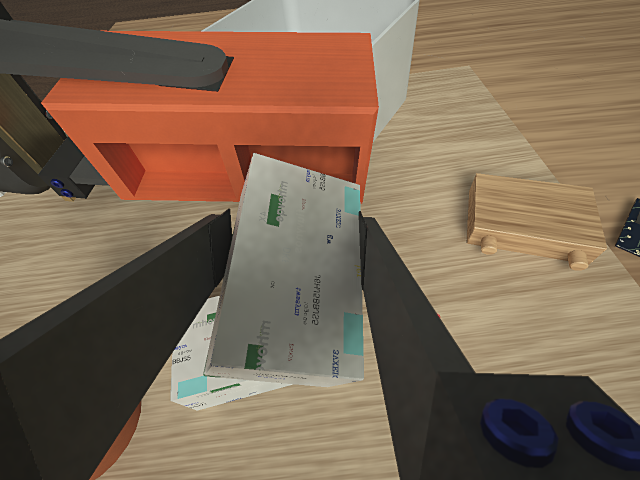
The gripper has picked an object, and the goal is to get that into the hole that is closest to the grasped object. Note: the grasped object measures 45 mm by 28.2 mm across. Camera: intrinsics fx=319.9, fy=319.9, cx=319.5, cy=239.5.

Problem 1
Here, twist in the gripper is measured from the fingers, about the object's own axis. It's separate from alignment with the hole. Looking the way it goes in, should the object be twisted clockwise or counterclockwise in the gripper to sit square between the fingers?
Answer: It should be twisted counterclockwise in the gripper.

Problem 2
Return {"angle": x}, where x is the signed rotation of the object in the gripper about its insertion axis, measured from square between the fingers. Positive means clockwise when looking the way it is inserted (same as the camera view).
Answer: {"angle": 22}

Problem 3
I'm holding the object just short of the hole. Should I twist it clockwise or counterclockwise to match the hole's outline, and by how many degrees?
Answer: Counterclockwise, 22 degrees.

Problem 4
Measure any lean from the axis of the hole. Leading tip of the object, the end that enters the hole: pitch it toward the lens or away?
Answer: Away

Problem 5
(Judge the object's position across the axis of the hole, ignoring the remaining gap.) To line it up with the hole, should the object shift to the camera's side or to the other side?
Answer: the camera's side

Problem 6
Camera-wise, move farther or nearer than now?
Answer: Nearer

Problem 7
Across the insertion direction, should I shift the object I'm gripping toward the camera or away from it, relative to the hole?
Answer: I should shift it toward the camera.
